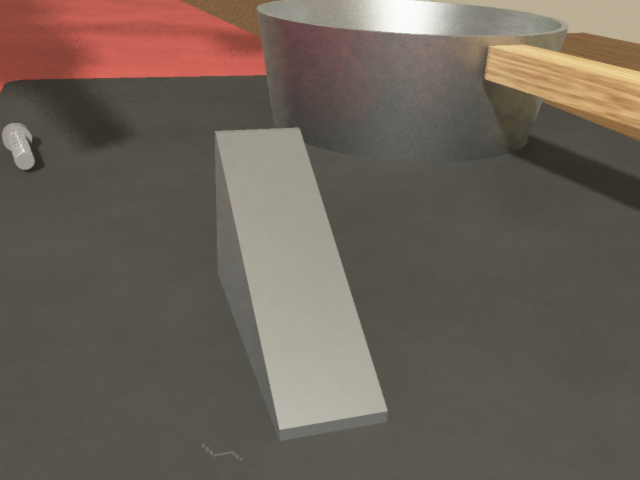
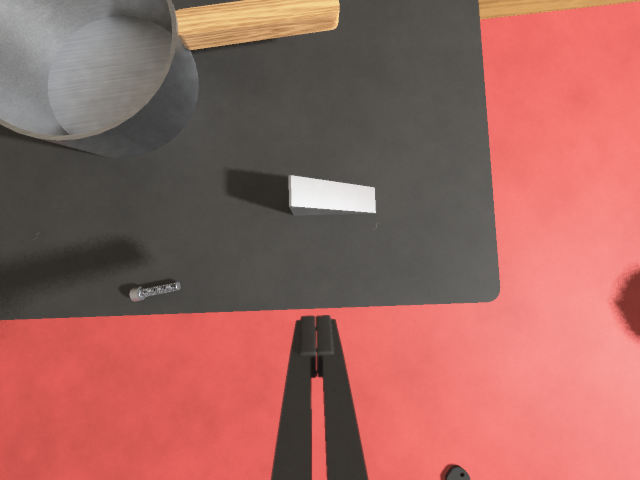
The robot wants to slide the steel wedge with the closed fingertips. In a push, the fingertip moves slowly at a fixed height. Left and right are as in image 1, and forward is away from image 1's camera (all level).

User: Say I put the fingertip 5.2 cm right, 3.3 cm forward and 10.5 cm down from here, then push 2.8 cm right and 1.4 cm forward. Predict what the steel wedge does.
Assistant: It slides, and turns clockwise by about 25° (seen from above).
